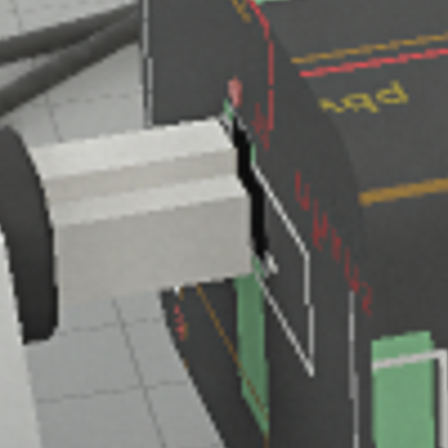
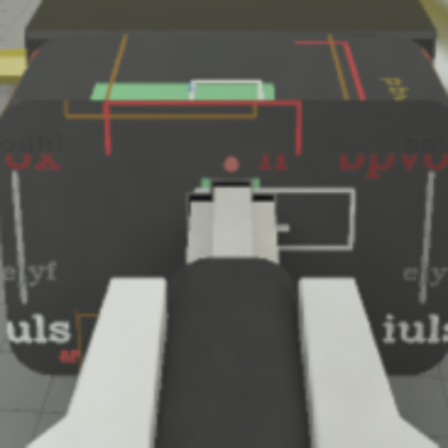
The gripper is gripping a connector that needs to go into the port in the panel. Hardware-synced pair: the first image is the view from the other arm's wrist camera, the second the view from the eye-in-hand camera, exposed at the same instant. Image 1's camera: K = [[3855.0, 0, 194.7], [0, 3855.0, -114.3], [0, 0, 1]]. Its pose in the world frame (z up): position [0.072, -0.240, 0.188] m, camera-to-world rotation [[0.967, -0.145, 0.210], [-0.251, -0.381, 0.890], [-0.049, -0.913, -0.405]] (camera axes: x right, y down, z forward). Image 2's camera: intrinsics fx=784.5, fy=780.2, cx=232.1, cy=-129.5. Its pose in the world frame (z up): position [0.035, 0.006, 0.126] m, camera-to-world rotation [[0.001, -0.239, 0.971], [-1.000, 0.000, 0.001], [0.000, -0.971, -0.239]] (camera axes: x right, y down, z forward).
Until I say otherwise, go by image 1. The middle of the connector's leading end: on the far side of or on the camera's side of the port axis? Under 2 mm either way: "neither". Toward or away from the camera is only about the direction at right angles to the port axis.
neither

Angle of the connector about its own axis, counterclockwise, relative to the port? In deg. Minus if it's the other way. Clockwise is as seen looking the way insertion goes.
0
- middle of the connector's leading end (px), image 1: (231, 198)
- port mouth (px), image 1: (244, 194)
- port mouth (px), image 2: (231, 215)
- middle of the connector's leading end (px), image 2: (232, 220)
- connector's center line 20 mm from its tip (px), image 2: (232, 334)
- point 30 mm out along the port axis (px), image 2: (230, 402)
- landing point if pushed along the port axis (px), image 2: (232, 215)
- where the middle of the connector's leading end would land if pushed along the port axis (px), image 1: (245, 195)
